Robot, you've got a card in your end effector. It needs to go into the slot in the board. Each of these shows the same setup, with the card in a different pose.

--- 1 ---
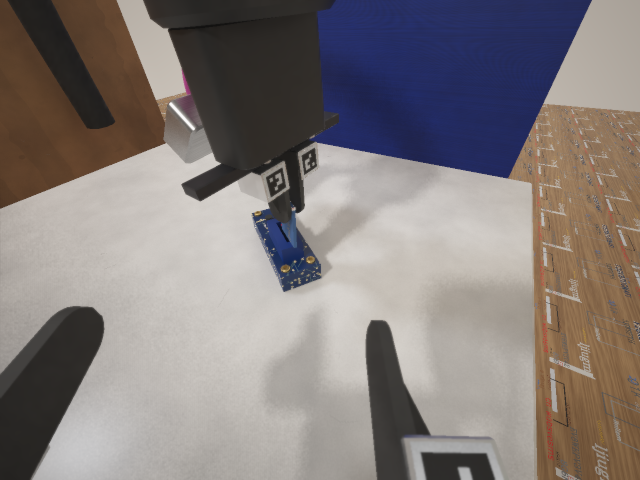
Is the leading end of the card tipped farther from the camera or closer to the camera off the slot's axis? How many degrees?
closer, 1°
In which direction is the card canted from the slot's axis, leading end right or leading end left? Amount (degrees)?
left, 3°
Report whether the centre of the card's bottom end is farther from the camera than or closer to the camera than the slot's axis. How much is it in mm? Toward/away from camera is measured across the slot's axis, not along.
closer, 11.4 mm
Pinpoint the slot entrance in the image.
x=283, y=231
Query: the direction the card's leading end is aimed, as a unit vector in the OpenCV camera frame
[-0.02, 0.77, 0.64]

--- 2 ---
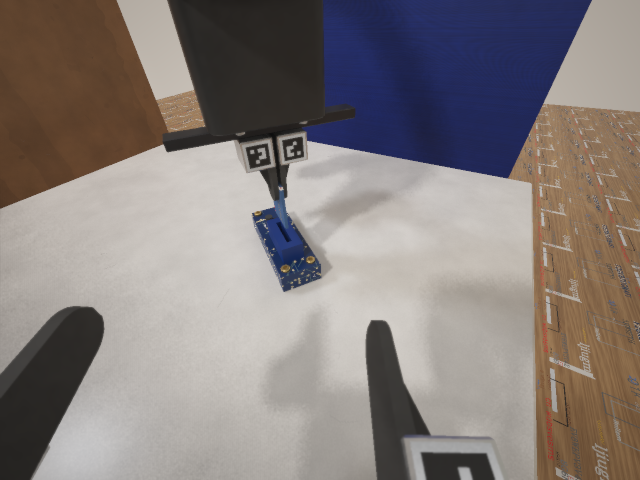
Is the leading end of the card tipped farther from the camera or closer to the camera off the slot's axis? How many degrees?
0°
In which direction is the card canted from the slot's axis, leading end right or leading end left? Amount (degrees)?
0°
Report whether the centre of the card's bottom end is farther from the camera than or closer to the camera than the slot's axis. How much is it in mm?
0.0 mm
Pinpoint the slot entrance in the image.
x=283, y=231
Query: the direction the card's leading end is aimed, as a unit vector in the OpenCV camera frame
[0.03, 0.76, 0.65]

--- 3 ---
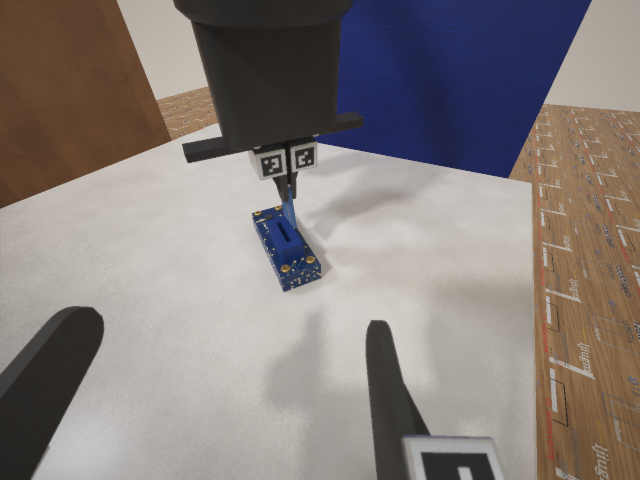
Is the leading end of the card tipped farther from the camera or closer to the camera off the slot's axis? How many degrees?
closer, 12°
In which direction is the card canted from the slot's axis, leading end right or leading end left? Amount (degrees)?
right, 2°
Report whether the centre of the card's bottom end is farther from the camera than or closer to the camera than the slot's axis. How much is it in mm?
farther, 4.9 mm
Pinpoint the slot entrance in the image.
x=283, y=231
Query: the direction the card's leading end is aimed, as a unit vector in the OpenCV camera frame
[0.10, 0.87, 0.49]

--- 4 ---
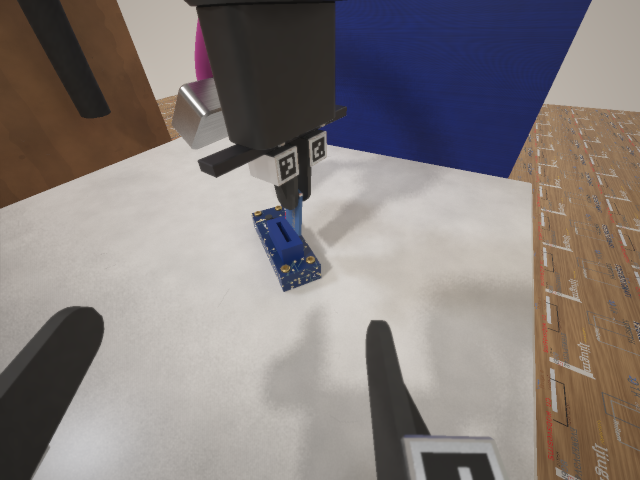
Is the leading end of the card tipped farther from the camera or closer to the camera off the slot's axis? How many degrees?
closer, 3°
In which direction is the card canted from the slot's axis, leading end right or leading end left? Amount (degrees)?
left, 6°
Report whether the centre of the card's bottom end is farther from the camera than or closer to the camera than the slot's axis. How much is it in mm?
closer, 4.7 mm
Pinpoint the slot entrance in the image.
x=283, y=231
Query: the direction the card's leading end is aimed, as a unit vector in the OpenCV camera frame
[-0.06, 0.80, 0.59]

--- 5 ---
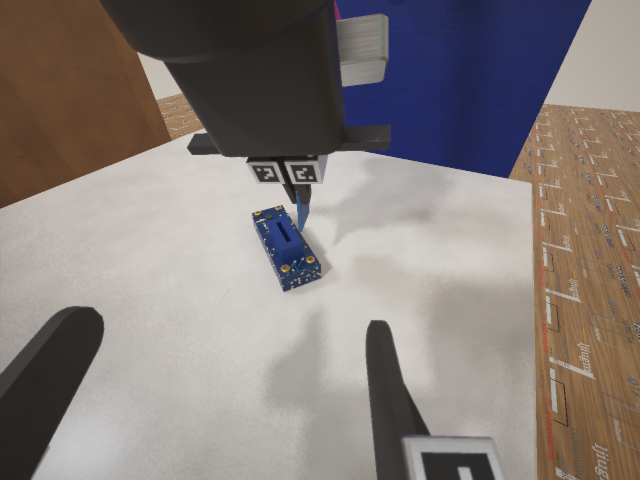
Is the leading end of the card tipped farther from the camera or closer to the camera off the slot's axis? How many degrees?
0°
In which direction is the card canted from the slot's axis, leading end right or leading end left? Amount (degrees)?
left, 1°
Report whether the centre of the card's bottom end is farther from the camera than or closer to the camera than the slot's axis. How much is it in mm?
closer, 5.5 mm
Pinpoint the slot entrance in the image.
x=283, y=231
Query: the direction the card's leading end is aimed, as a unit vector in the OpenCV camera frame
[0.01, 0.76, 0.65]

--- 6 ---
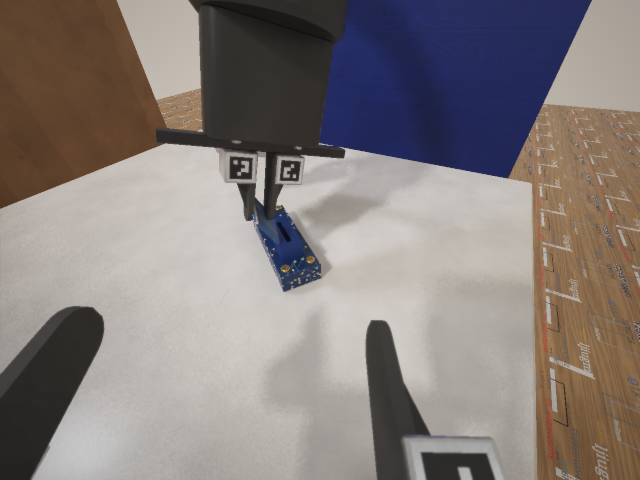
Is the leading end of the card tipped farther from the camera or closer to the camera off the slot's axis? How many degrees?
farther, 19°
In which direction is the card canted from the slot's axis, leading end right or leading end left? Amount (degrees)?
right, 21°
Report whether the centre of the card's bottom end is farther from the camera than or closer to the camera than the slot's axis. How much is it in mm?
closer, 2.6 mm
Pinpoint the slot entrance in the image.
x=283, y=231
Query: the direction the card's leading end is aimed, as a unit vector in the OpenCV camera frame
[0.31, 0.42, 0.85]

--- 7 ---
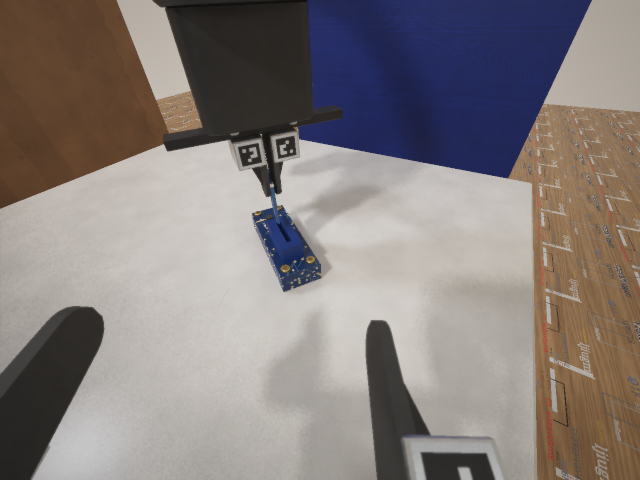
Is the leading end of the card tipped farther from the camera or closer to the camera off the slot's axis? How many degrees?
0°
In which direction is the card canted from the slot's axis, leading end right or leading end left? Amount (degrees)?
0°
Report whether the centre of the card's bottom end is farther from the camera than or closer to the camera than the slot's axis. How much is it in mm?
farther, 12.8 mm
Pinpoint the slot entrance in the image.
x=283, y=231
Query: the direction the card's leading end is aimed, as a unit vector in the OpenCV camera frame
[0.04, 0.75, 0.66]

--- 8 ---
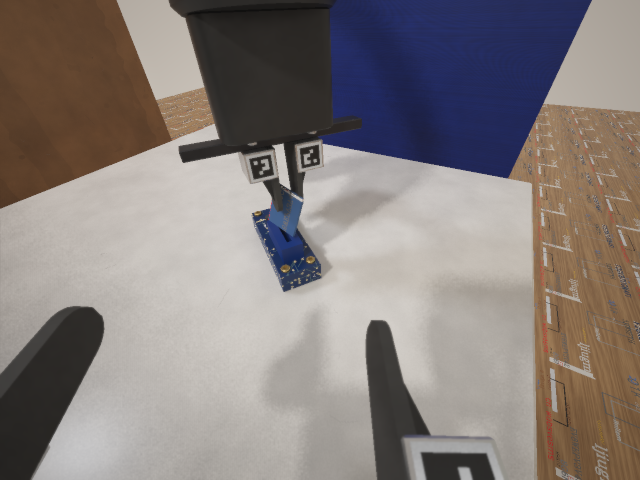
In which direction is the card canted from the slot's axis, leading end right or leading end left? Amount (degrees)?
left, 16°
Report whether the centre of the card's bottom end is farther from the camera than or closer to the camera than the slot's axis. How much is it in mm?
closer, 1.6 mm
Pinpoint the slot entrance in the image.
x=283, y=231
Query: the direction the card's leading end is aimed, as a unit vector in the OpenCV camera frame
[-0.26, 0.74, 0.62]
